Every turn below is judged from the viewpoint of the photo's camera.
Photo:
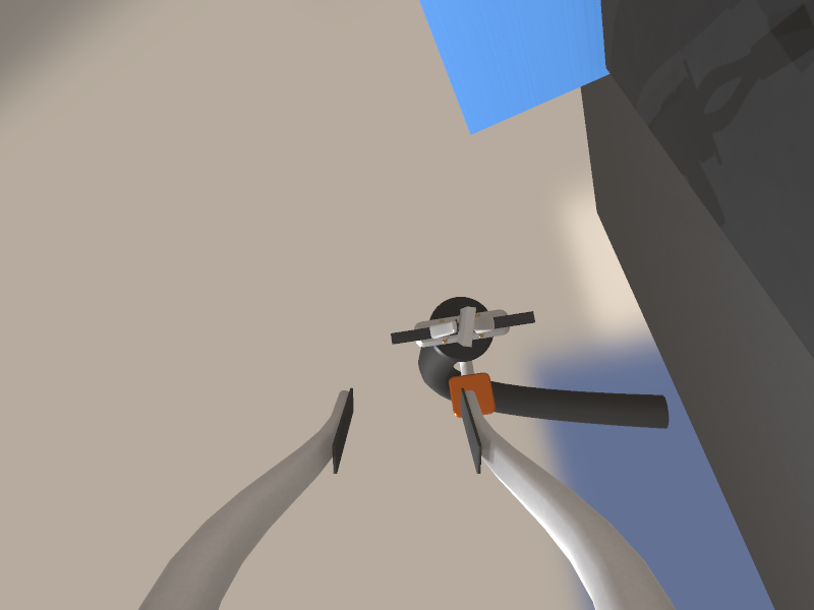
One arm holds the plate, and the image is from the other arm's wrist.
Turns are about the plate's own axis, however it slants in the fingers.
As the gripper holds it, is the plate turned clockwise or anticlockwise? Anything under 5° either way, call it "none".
Clockwise
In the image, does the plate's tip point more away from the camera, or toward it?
Toward
